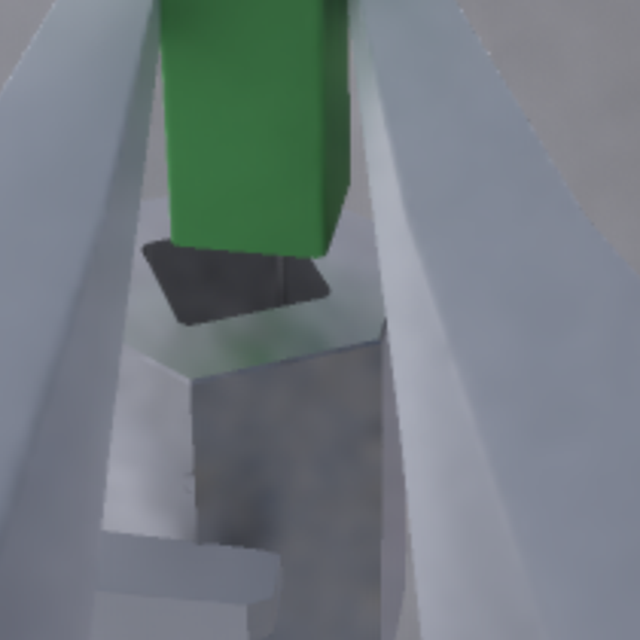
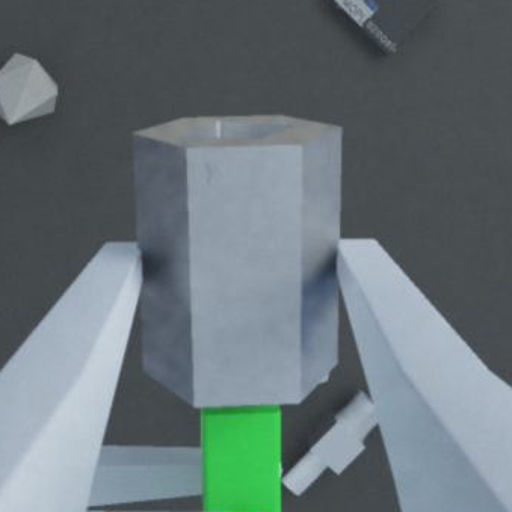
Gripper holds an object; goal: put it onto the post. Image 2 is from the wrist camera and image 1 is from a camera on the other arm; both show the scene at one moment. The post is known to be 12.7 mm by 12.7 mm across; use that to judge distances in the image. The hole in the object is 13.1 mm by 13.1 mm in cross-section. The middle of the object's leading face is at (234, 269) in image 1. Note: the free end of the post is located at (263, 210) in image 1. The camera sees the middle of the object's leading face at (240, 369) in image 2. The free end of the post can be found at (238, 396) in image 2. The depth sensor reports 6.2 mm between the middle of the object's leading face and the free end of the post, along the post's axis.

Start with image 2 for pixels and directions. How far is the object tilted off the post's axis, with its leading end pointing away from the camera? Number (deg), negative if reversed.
0
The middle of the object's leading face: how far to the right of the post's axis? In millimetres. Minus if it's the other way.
0.4
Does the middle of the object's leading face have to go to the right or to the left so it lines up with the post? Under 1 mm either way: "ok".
ok
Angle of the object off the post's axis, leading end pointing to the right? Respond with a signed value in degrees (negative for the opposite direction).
0
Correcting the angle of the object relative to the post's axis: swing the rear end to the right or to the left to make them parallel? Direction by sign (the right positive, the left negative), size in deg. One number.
0
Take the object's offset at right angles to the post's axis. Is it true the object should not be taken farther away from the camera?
No
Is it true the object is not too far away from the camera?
Yes
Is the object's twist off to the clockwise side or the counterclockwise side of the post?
clockwise
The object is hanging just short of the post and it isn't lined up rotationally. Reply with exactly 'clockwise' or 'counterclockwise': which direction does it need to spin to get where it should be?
counterclockwise
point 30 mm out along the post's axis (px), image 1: (272, 501)
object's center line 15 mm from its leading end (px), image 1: (239, 415)
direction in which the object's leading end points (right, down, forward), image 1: [-0.03, -0.91, -0.42]
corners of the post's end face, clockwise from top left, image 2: (199, 382), (272, 379), (280, 412), (201, 415)
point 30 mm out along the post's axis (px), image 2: (236, 223)
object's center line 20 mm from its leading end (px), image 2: (239, 251)
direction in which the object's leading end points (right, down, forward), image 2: [0.02, 0.95, 0.30]
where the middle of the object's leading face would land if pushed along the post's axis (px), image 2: (241, 403)
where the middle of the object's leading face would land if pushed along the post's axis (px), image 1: (231, 206)
